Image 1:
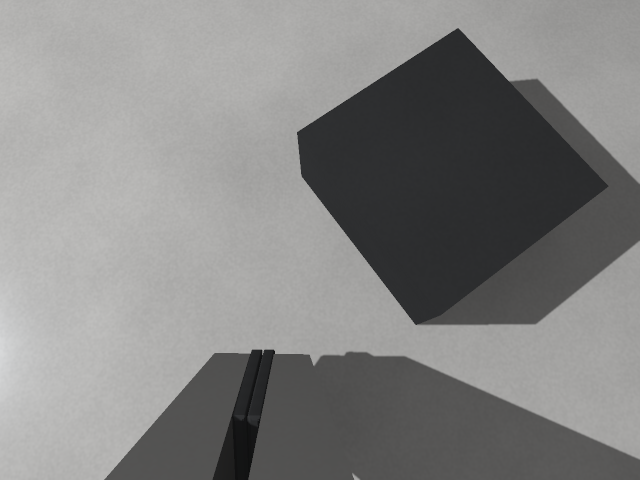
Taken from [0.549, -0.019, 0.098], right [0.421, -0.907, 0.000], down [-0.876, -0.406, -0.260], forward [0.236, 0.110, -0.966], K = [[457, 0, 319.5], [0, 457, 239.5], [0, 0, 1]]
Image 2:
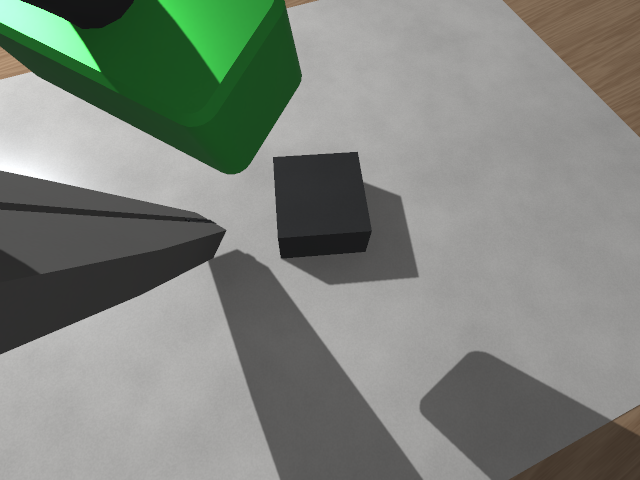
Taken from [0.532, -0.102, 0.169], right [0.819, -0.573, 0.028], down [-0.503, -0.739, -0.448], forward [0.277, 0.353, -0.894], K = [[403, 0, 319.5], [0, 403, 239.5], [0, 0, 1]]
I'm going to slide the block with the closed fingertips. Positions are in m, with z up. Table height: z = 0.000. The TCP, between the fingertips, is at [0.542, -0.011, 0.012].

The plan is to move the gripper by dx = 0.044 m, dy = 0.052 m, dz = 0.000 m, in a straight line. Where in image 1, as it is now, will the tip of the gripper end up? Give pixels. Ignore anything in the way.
[140, 83]

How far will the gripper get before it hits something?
All the way
